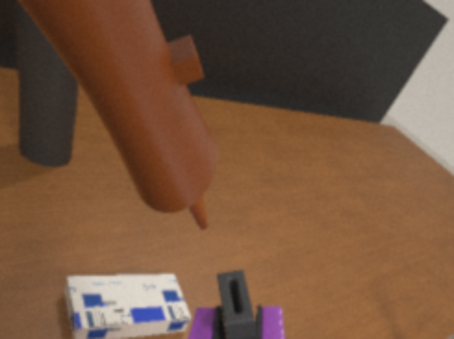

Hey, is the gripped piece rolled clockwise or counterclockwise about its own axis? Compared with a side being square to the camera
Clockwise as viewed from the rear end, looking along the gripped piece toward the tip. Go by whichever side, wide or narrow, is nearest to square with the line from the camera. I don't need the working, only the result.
Clockwise
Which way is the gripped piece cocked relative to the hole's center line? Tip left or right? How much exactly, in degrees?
14° right
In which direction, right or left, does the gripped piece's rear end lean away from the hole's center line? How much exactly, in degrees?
14° left
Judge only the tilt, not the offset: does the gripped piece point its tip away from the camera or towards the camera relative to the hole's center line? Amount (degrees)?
0°
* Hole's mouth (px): (234, 294)
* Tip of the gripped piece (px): (201, 211)
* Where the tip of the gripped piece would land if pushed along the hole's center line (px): (216, 295)
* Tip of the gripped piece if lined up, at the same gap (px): (225, 211)
